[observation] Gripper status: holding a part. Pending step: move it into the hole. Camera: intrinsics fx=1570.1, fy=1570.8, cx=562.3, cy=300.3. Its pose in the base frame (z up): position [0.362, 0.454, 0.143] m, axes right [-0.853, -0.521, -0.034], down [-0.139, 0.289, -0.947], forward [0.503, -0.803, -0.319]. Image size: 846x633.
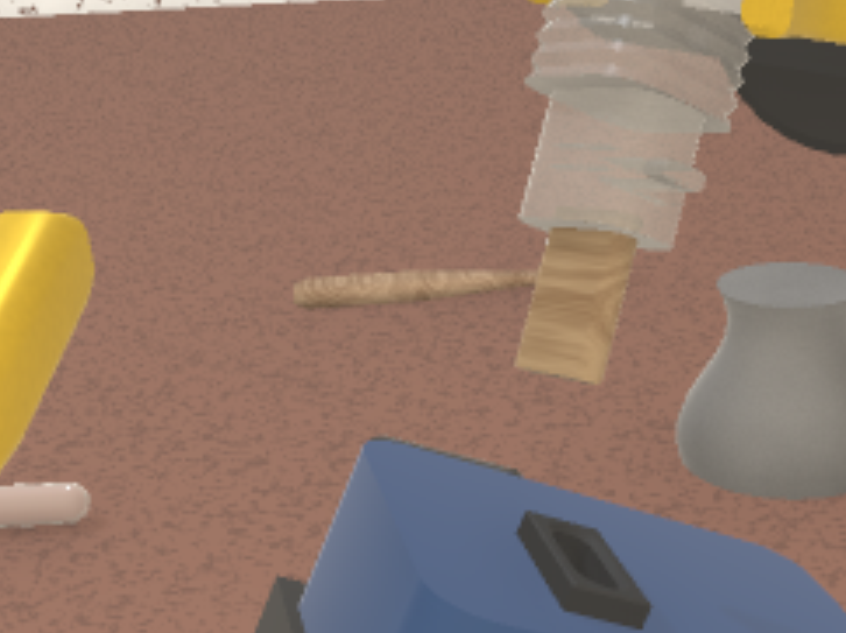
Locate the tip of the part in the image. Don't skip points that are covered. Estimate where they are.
(556, 376)
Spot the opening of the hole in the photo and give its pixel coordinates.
(587, 554)
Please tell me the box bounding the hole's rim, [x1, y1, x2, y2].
[554, 525, 621, 586]
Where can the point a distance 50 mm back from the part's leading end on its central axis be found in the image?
(644, 36)
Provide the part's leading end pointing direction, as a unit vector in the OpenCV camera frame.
[-0.25, 0.96, -0.10]
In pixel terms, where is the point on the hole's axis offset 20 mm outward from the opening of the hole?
(643, 424)
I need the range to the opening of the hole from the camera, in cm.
21.8 cm
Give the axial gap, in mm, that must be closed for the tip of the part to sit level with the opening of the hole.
20 mm
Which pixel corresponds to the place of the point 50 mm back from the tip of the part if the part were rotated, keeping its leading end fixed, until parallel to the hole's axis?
(697, 39)
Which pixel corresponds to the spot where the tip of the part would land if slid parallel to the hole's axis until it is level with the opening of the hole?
(504, 501)
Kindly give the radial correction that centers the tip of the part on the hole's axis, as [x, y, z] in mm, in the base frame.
[-14.7, 2.1, -3.9]
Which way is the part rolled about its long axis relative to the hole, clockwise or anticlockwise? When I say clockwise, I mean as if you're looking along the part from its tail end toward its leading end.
anticlockwise
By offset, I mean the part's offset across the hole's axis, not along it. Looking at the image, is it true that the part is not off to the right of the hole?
Yes
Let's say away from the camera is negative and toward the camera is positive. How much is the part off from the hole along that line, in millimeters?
-7 mm
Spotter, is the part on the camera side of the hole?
No
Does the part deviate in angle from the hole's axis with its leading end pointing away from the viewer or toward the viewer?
toward
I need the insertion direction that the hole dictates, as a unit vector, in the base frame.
[0.28, 0.32, -0.90]
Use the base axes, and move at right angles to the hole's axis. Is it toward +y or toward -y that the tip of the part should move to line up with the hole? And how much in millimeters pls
+y, 2 mm
